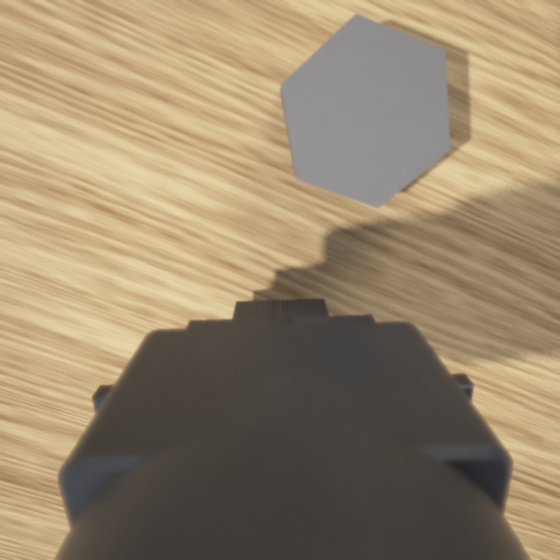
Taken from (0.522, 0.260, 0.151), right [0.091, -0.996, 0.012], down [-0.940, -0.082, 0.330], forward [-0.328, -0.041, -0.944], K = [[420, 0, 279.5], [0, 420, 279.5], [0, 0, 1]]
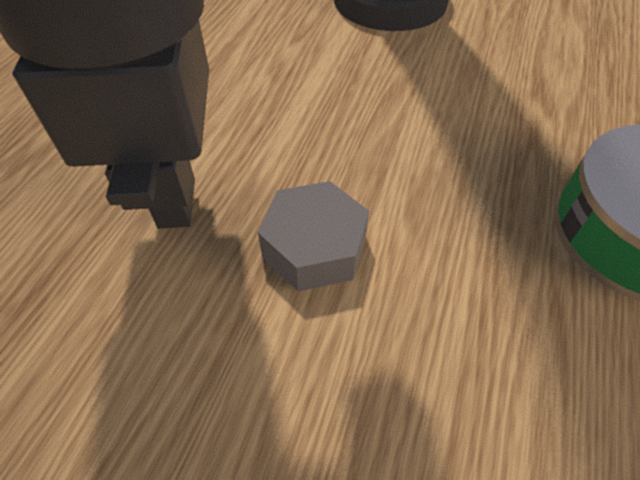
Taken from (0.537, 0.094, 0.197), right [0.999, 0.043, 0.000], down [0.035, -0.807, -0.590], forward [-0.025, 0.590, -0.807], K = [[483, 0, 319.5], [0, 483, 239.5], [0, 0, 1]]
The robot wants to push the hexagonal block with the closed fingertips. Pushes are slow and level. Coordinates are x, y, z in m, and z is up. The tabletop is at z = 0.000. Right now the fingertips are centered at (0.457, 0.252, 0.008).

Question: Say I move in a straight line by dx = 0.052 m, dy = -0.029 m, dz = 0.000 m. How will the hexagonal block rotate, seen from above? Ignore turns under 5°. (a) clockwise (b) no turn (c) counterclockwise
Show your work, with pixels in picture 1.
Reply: The push goes from (280, 319) to (382, 184).
In picture 1, it goes mostly up.
The center of mass is at (360, 119).
The push's line passes right of the center of mass.
Pushing up, right of the center of mass, turns it counterclockwise.
Answer: c
